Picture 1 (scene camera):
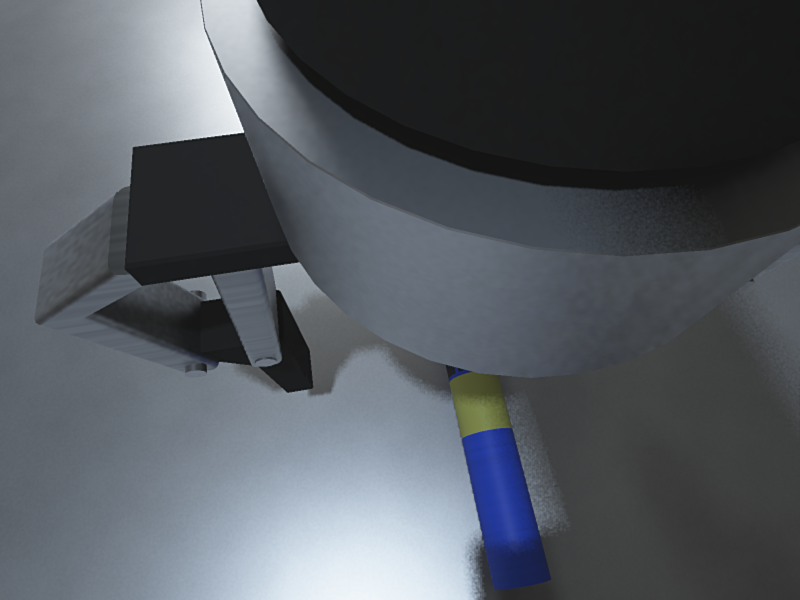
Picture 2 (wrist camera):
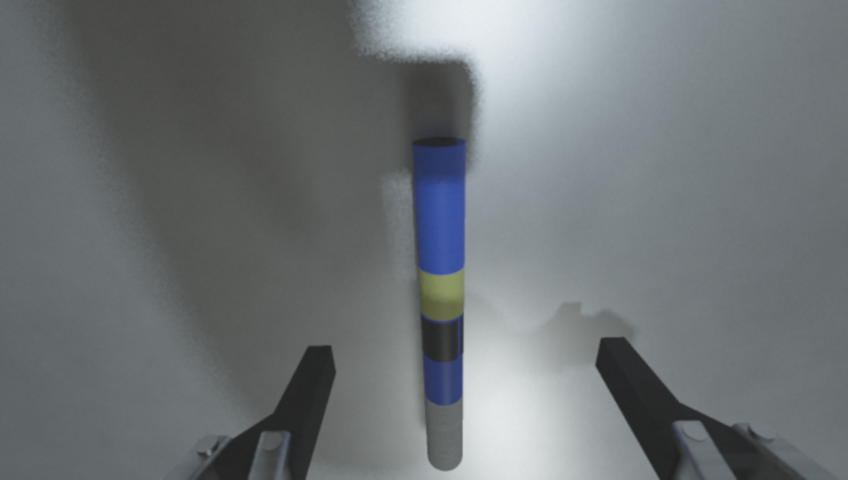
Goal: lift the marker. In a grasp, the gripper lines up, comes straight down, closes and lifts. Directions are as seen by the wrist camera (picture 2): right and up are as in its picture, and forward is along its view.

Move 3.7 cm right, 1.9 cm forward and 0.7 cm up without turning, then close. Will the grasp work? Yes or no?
No

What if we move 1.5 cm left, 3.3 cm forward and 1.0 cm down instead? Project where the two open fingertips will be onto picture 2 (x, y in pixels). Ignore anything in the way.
[317, 357] and [523, 351]

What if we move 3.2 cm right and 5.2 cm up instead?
[433, 199] and [698, 190]

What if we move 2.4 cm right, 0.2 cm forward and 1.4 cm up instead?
[409, 314] and [669, 307]

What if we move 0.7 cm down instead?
[334, 380] and [597, 373]
